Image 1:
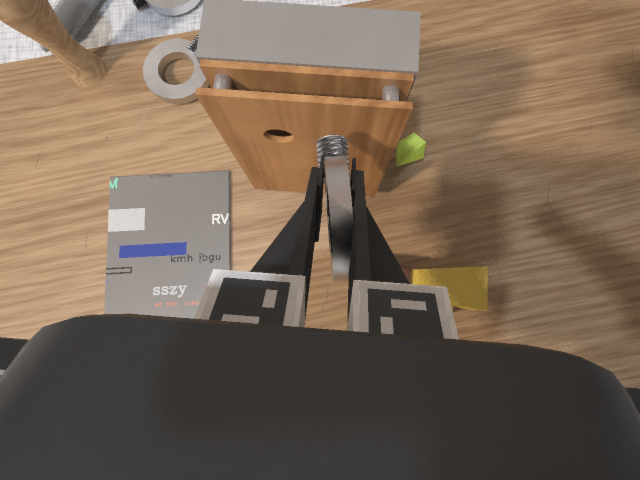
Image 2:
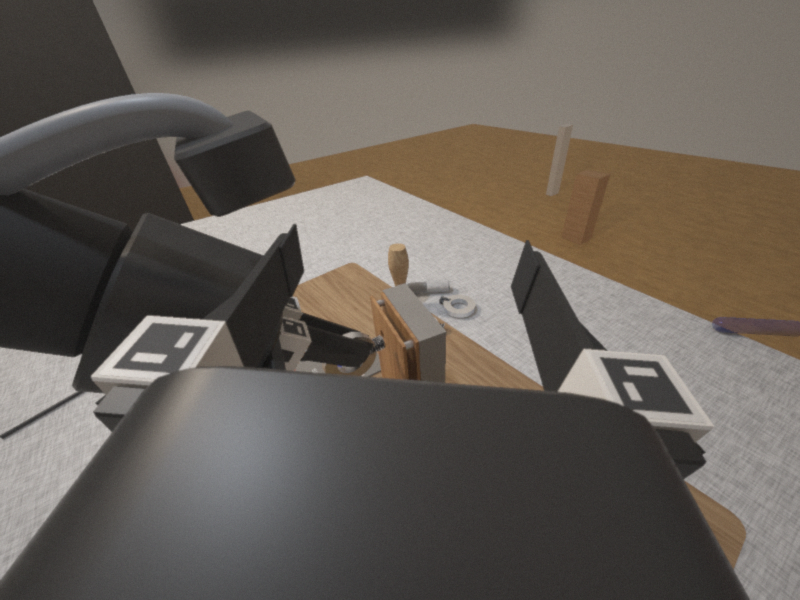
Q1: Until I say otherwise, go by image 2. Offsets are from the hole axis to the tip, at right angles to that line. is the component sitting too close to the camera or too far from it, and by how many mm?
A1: too close to the camera, 22 mm

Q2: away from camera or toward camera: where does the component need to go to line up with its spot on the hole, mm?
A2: away from camera, 22 mm

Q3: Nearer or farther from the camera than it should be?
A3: nearer

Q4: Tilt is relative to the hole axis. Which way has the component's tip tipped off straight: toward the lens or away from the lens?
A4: Away from the lens, by 5.3°.

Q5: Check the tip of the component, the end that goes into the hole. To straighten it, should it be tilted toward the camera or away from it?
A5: Toward the camera

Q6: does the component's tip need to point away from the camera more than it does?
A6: no

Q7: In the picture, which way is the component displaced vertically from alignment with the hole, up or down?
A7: Down

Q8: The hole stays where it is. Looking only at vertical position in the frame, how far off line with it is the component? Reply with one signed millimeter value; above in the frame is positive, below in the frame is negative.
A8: -3 mm

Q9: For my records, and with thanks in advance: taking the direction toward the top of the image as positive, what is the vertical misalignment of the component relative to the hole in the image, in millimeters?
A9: -3 mm

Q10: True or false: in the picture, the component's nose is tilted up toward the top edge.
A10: True

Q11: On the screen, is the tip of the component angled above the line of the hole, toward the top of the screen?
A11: Yes
